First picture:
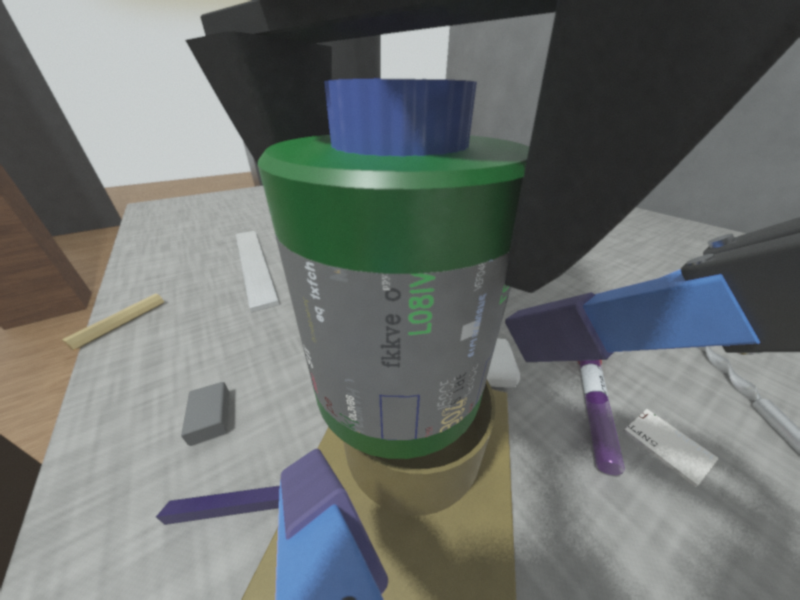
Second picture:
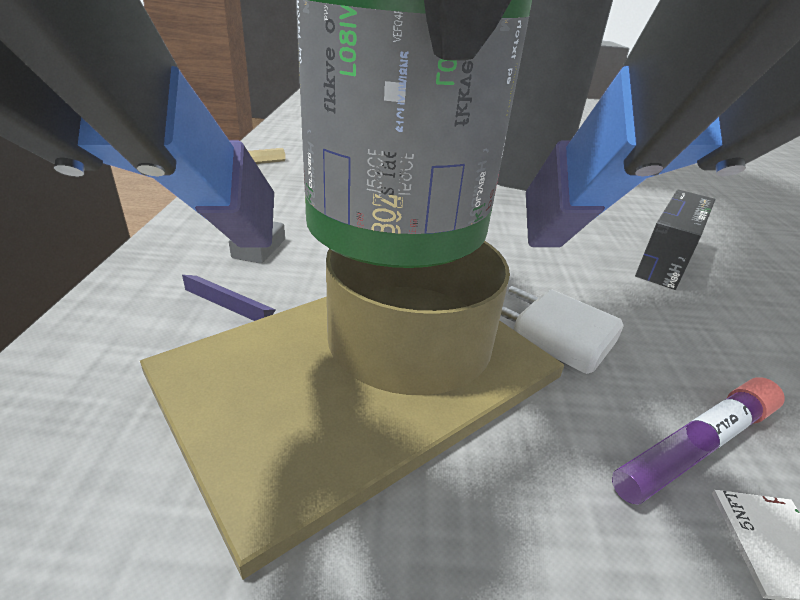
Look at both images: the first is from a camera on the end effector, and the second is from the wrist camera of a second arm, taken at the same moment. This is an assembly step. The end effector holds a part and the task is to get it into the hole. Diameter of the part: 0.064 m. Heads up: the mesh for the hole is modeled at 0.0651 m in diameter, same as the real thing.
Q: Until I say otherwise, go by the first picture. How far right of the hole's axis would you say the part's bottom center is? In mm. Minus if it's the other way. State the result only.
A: -7

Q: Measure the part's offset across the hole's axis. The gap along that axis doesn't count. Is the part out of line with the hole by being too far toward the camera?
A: Yes

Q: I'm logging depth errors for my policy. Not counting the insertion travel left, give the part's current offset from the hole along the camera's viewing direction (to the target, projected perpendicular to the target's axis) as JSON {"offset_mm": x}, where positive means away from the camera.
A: {"offset_mm": -5}
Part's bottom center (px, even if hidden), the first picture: (398, 379)
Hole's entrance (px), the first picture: (415, 390)
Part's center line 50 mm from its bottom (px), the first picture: (399, 270)
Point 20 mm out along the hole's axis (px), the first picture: (417, 358)
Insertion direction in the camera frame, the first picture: [0.00, 0.83, 0.56]
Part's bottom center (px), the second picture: (397, 225)
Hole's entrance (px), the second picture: (418, 259)
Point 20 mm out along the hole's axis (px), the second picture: (423, 209)
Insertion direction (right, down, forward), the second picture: [-0.07, 0.82, 0.56]
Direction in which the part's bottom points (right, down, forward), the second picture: [-0.07, 0.82, 0.56]
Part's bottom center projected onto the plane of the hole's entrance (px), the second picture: (394, 257)
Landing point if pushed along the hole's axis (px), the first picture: (397, 399)
